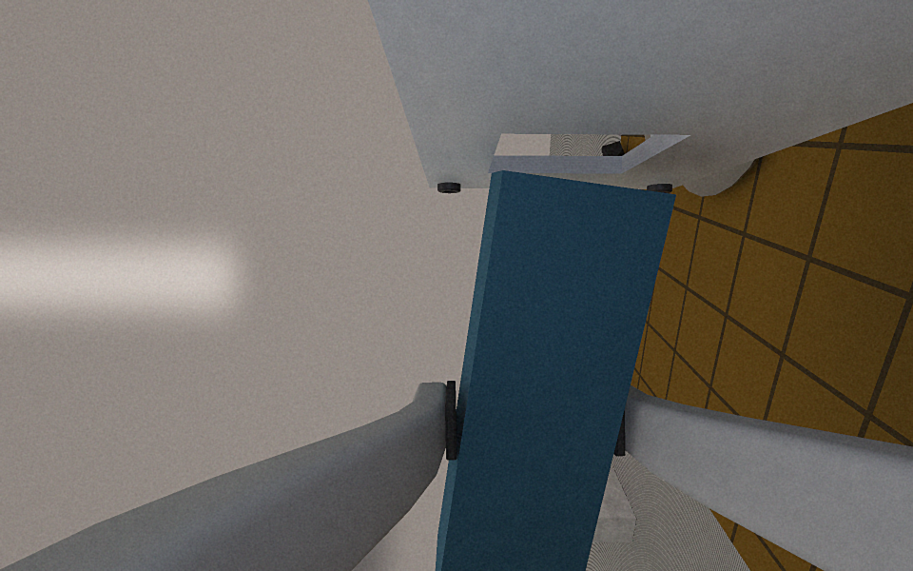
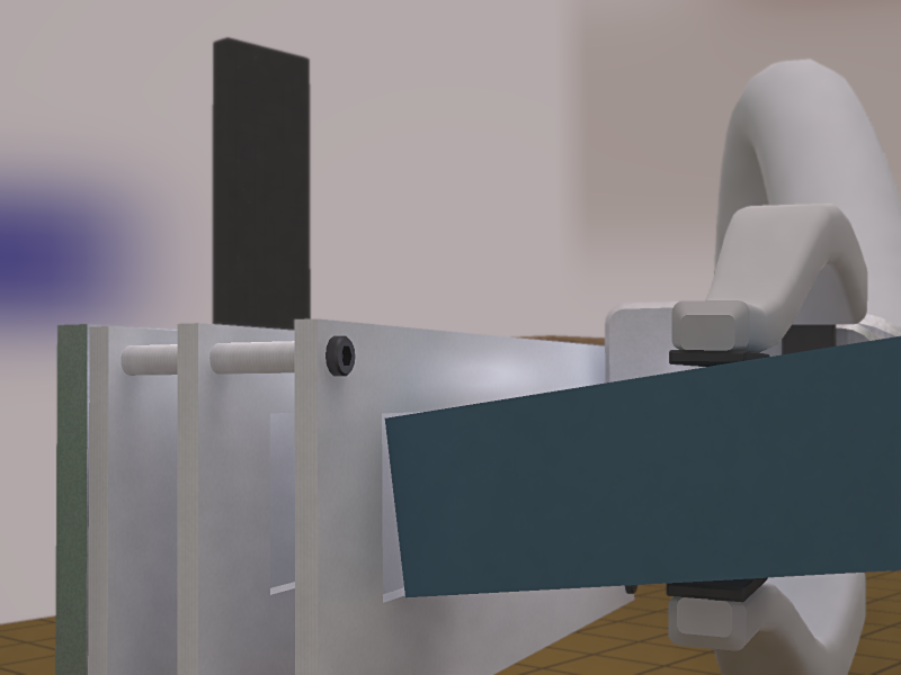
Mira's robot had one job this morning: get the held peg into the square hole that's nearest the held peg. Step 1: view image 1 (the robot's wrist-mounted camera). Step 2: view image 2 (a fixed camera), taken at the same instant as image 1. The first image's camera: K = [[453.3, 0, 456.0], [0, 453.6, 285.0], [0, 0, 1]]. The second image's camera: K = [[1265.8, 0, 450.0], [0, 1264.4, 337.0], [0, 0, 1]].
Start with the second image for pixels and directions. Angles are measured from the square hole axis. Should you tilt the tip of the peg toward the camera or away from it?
toward
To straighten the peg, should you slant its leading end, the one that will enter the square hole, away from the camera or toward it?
toward
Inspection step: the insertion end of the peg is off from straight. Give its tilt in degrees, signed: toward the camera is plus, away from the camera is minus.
-11.3°
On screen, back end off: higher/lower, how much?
Higher, 6.4°
